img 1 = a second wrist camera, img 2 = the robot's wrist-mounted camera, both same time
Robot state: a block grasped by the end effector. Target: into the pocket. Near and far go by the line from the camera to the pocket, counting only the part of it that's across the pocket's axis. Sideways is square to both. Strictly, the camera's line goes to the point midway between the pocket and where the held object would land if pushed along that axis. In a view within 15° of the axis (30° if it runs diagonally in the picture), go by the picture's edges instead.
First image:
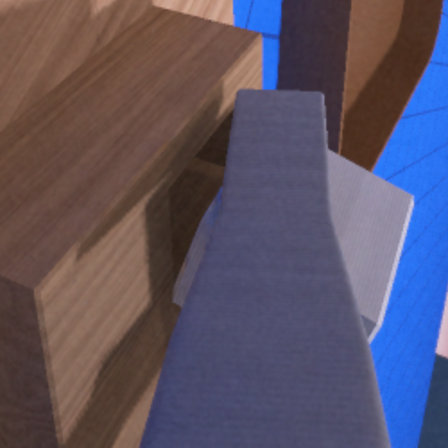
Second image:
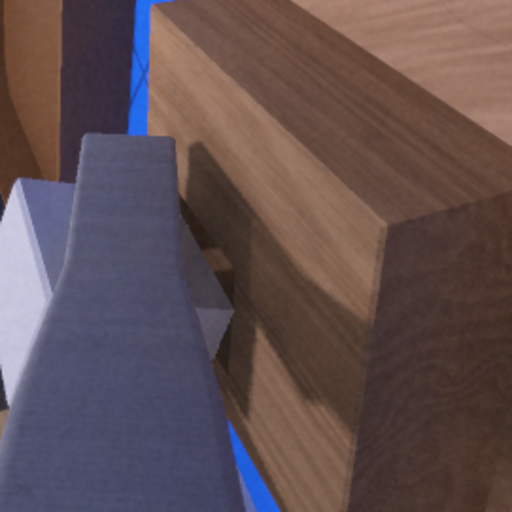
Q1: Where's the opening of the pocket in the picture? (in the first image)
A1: (213, 181)

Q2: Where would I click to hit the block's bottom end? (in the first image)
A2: (219, 201)

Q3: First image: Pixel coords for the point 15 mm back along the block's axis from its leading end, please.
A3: (304, 250)

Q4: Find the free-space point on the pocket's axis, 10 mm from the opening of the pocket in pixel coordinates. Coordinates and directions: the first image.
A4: (268, 200)

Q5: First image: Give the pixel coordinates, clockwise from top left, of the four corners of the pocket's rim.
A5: (248, 89), (249, 175), (174, 285), (168, 189)

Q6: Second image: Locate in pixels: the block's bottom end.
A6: (182, 295)

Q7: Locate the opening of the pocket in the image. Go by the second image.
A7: (191, 264)

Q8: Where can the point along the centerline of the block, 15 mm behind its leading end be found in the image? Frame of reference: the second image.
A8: (92, 290)

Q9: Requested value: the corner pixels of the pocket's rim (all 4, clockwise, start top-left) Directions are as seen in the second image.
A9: (159, 166), (235, 270), (228, 376), (156, 258)

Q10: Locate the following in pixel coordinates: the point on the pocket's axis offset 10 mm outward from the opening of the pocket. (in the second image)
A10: (132, 279)

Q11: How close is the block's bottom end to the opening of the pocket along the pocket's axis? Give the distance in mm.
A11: 3.6 mm

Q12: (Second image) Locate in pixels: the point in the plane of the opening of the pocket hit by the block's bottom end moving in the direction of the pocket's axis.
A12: (204, 289)

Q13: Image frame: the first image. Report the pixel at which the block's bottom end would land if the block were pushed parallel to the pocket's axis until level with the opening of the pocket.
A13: (199, 194)

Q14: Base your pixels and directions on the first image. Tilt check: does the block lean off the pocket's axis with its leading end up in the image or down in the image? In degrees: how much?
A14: 10° up

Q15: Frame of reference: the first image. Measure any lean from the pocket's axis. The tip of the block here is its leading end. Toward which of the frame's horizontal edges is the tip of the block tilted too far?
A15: Toward the top edge

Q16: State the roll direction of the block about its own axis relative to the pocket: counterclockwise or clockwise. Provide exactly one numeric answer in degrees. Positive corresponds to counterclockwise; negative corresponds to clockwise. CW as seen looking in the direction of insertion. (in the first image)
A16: -2

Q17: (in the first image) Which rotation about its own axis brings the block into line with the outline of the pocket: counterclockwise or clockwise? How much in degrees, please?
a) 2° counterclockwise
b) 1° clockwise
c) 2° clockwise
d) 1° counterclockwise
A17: a

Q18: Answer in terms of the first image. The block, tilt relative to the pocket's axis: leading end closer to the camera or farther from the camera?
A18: closer

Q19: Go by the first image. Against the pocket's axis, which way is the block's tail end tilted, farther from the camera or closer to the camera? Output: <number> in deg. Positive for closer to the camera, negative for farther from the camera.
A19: -16

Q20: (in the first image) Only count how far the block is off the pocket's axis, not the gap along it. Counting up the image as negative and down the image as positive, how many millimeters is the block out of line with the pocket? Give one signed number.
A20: +2.5 mm

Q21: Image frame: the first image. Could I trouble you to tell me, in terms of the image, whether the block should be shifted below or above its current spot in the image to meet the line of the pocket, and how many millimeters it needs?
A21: Above, 2.5 mm

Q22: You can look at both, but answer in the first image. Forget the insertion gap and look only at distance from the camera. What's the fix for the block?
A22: Move it away from the camera.

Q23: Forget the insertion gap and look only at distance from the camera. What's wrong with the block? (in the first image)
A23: Too close to the camera.

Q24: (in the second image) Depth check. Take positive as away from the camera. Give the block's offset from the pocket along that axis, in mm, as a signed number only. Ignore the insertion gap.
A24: -2.4

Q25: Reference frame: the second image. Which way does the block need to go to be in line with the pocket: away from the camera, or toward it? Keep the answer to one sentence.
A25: It needs to go away from the camera.

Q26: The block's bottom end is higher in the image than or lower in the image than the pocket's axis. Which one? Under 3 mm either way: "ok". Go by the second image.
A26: lower

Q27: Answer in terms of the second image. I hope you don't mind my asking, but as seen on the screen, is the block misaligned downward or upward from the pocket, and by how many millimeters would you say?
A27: Downward, 4.0 mm
